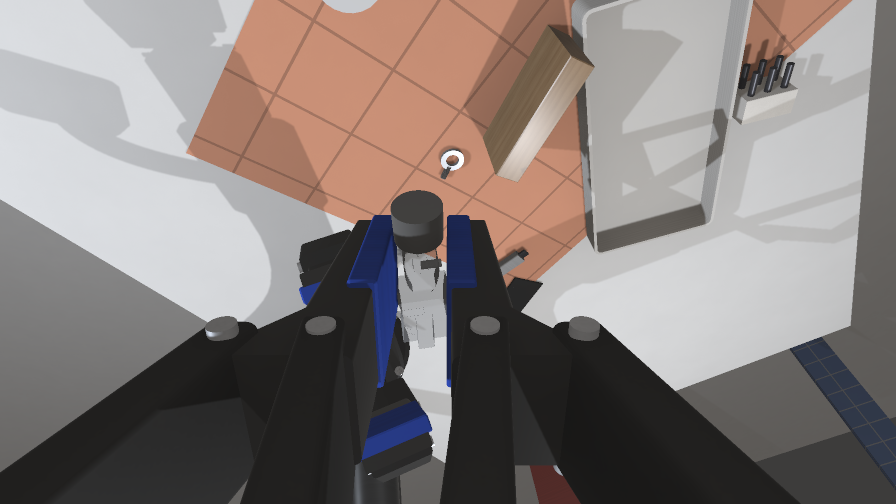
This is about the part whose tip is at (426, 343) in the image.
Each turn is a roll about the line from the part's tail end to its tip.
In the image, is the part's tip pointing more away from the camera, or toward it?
away
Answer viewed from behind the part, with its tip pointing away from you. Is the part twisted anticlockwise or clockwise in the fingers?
anticlockwise
